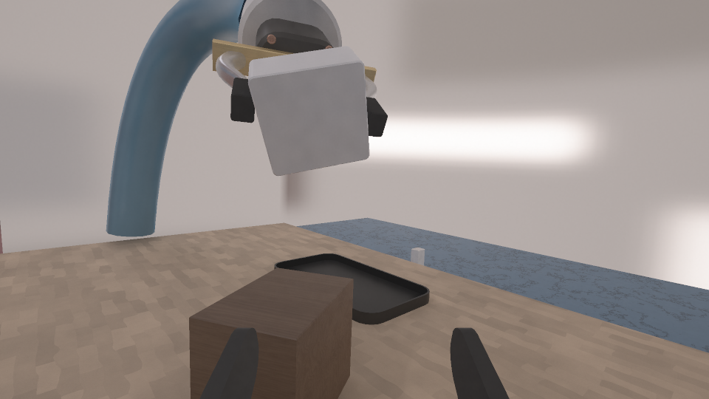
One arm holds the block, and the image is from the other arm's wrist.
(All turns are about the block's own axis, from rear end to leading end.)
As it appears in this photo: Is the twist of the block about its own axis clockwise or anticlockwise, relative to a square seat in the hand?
Anticlockwise
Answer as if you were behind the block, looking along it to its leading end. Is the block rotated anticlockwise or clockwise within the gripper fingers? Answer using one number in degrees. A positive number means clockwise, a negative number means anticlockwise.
18
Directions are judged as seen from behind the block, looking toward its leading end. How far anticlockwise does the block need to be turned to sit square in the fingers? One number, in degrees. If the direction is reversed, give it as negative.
18
